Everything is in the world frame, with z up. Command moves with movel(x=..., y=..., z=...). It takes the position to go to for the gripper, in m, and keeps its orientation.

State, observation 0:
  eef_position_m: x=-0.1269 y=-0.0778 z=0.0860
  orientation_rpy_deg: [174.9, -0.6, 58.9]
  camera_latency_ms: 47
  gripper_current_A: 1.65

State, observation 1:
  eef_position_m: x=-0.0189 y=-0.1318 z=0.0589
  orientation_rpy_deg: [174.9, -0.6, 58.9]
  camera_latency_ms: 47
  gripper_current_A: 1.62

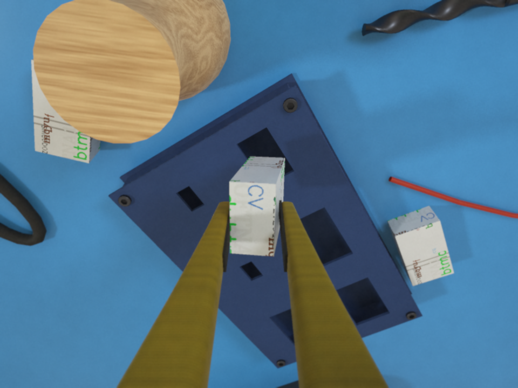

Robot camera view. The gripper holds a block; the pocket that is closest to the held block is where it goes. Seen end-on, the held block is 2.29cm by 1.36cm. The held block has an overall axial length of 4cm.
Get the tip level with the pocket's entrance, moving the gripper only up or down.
movel(x=-0.0189, y=-0.1318, z=0.0431)
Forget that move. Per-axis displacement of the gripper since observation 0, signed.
x=0.1080 y=-0.0540 z=-0.0271
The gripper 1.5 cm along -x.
movel(x=-0.0339, y=-0.1318, z=0.0589)
